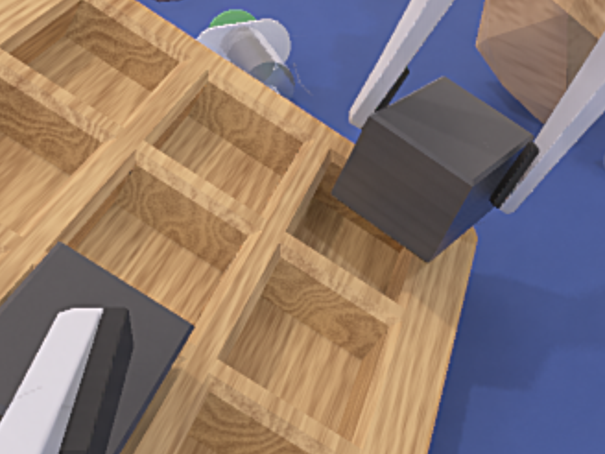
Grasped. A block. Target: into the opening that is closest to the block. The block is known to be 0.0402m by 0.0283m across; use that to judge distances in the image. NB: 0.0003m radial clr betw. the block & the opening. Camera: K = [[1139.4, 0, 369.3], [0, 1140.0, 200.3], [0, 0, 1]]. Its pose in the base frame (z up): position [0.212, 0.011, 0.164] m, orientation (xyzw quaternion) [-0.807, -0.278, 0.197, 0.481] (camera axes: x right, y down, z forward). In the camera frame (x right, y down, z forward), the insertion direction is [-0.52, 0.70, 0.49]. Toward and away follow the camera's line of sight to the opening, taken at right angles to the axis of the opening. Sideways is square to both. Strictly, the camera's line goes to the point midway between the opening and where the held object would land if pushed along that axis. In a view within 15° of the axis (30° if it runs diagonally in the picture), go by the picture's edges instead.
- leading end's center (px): [414, 204]
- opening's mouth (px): [365, 223]
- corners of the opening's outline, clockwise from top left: [335, 155], [428, 216], [400, 300], [294, 232]
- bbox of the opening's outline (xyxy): [294, 155, 428, 300]
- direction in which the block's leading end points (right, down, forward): [-0.40, 0.77, 0.50]
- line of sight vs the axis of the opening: 60°
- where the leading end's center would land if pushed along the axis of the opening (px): [395, 229]
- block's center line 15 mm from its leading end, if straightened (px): [448, 159]
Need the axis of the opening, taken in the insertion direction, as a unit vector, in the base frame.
[-0.50, -0.27, -0.82]
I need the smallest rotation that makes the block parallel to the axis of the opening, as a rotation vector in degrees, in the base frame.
[-4, 7, 0]
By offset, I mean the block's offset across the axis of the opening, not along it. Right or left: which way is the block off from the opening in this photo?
It's off to the right.
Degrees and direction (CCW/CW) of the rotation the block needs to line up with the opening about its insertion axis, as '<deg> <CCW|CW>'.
17 CCW
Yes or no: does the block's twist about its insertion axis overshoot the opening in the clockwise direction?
Yes
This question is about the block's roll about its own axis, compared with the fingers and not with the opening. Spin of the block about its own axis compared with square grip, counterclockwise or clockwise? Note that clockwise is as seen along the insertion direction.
clockwise
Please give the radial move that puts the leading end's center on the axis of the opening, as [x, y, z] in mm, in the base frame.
[-2.8, -7.7, 4.2]
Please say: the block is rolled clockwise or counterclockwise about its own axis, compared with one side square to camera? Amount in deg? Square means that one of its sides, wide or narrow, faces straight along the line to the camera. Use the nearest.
13° clockwise
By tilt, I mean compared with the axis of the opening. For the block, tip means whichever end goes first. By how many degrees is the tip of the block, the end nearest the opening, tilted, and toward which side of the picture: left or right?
8° to the right
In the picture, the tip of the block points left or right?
right
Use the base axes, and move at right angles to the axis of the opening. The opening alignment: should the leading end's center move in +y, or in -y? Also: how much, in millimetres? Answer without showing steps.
7.7 mm -y
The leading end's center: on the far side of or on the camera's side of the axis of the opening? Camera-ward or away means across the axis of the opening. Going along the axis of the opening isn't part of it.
far side
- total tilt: 8°
